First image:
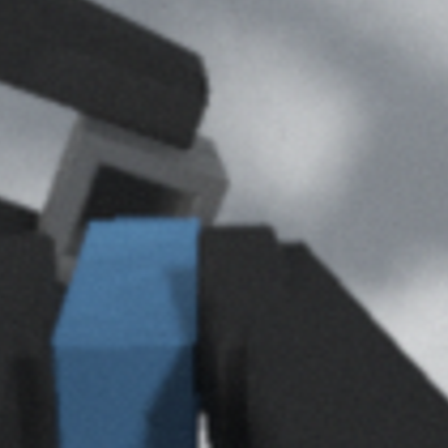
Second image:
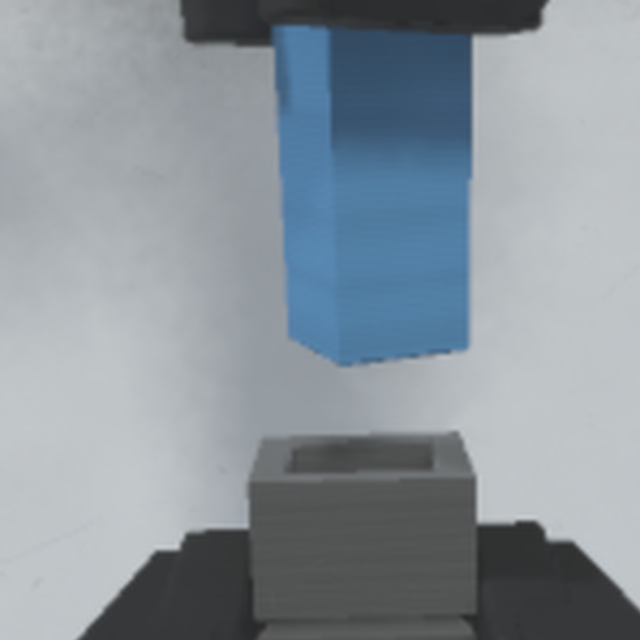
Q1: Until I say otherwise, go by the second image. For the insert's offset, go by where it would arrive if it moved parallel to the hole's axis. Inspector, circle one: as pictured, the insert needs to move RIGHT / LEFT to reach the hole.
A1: Left
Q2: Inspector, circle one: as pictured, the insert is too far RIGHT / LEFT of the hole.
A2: Right
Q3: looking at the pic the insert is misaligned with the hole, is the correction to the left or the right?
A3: to the left
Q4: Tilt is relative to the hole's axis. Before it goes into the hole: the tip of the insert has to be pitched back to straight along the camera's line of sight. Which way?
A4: Toward the lens
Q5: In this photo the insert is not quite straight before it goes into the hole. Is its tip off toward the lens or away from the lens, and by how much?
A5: Away from the lens, 5°
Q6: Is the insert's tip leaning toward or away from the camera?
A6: It's leaning away from the camera.
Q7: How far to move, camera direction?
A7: 2.1 mm toward the camera.
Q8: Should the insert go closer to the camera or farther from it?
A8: Closer
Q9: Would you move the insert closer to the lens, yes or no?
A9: Yes
